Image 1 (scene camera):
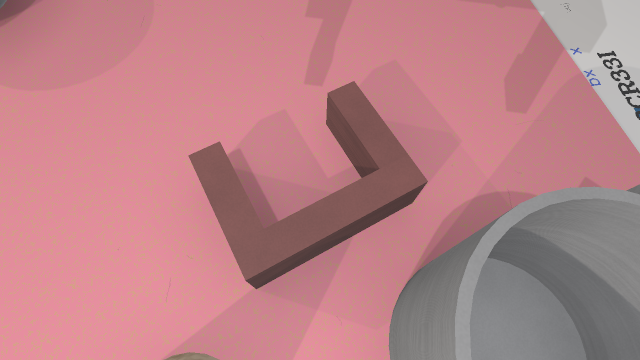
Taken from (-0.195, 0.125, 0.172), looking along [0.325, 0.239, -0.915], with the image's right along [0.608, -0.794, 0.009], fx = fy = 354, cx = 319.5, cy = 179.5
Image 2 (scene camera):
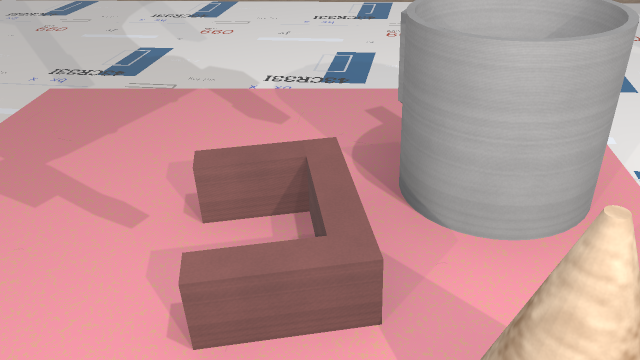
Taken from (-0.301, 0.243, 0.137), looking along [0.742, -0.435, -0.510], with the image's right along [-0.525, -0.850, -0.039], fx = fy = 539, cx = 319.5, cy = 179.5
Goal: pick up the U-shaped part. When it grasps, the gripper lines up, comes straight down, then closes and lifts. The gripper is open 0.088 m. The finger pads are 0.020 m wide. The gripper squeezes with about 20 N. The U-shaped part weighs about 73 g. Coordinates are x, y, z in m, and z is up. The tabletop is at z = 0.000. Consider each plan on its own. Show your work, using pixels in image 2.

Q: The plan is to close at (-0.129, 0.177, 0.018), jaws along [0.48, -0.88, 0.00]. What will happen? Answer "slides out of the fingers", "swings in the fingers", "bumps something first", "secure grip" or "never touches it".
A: Open fingertips: (169, 271) and (303, 160)
Their height above the table: 0.018 m
Way in: a finger hits the U-shaped part at (306, 140).
Answer: bumps something first

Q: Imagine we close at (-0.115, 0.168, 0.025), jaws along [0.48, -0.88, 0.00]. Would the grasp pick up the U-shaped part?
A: Open fingertips: (177, 227) and (303, 131)
Their height above the table: 0.025 m
Way in: clear.
The fingers overlap it by 0.004 m from their tips.
Width at the pads: 0.035 m
Once gripped, the pads press on it head-on.
Weight: about 73 g
Center of mass: (295, 224), 0.037 m horizontally from the middle of where it's gripped
The pads can hold that.
Answer: Yes.

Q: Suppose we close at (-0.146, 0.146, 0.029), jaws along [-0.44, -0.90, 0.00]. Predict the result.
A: Open fingertips: (218, 187) and (441, 168)
Their height above the table: 0.029 m
Way in: a finger hits the mug at (448, 30).
Answer: A finger hits the mug on the way in.

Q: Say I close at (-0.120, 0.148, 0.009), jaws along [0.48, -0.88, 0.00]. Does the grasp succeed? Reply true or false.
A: Open fingertips: (239, 248) and (345, 152)
Their height above the table: 0.009 m
Way in: clear.
The fingers overlap it by 0.020 m from their tips.
Width at the pads: 0.032 m
Once gripped, the pads press on it about 20° from head-on.
Weight: about 73 g
Center of mass: (295, 224), 0.037 m horizontally from the middle of where it's gripped
The pads can hold that.
Answer: true

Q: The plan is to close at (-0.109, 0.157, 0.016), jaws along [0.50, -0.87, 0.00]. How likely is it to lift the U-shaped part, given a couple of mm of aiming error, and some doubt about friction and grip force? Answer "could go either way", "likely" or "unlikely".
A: Open fingertips: (207, 228) and (316, 135)
Their height above the table: 0.016 m
Way in: clear.
The fingers overlap it by 0.012 m from their tips.
Width at the pads: 0.032 m
Once gripped, the pads press on it head-on.
Weight: about 73 g
Center of mass: (295, 224), 0.037 m horizontally from the middle of where it's gripped
The pads can hold that.
Answer: likely

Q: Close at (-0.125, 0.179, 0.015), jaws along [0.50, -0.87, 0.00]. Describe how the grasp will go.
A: Open fingertips: (162, 274) and (292, 162)
Their height above the table: 0.015 m
Way in: a finger hits the U-shaped part at (308, 140).
Answer: A finger hits the U-shaped part on the way in.
